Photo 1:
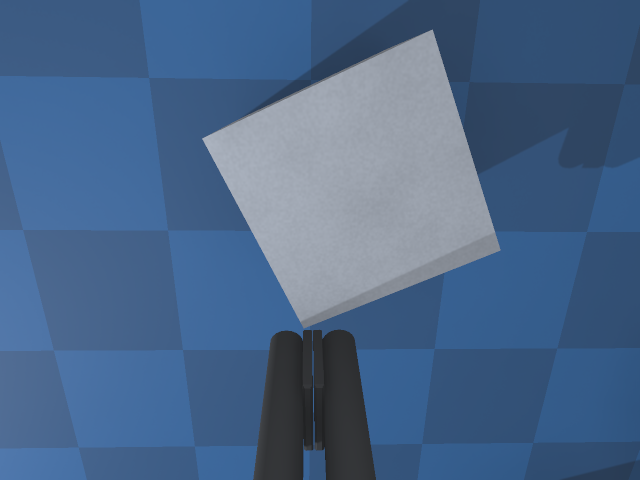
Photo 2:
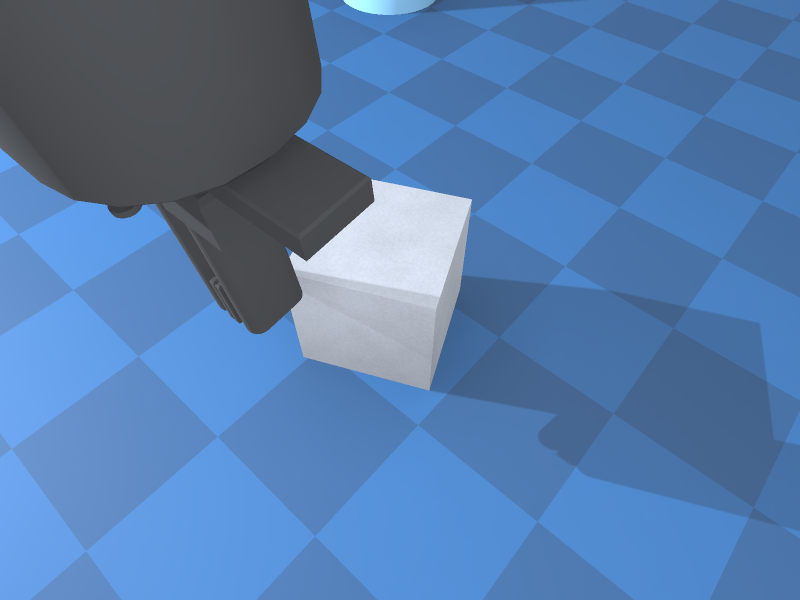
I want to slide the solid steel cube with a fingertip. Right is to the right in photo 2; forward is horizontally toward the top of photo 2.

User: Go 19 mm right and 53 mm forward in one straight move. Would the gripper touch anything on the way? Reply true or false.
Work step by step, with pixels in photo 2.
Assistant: Path of the gripper's tip: (260, 298) to (340, 174)
Height above the table: 45 mm to 45 mm
After 1 mm, a finger hits the solid steel cube at (280, 272).
Answer: true
